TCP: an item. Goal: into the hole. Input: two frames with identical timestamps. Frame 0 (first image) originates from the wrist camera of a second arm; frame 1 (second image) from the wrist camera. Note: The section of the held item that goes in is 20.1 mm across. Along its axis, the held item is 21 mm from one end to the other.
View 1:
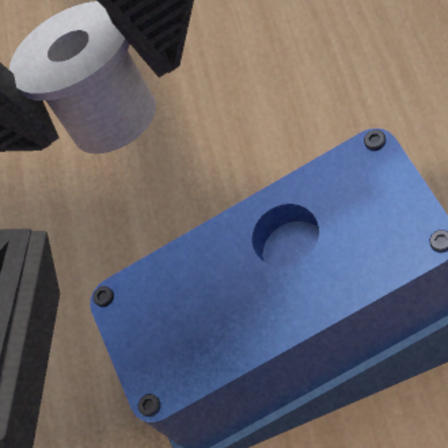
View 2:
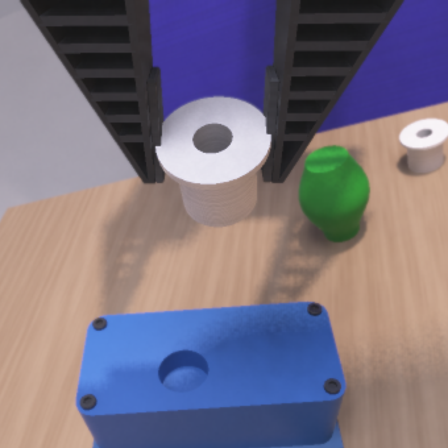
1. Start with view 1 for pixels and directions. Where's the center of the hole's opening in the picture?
(285, 234)
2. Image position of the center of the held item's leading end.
(114, 119)
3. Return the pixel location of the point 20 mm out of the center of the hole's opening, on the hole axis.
(266, 204)
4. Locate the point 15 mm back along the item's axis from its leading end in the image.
(82, 68)
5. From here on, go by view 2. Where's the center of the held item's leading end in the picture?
(220, 196)
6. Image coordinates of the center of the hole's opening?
(183, 370)
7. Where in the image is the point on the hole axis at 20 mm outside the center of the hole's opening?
(177, 340)
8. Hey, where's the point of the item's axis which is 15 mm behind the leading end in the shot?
(215, 156)
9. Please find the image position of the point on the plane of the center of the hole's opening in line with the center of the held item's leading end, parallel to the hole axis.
(230, 366)
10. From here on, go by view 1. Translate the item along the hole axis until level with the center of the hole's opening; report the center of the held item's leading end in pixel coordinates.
(229, 267)
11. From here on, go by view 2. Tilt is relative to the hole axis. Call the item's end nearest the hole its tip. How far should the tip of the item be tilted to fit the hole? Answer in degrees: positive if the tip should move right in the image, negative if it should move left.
-4°
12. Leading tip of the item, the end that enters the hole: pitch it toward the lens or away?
Toward the lens
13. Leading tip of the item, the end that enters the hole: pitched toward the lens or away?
Away
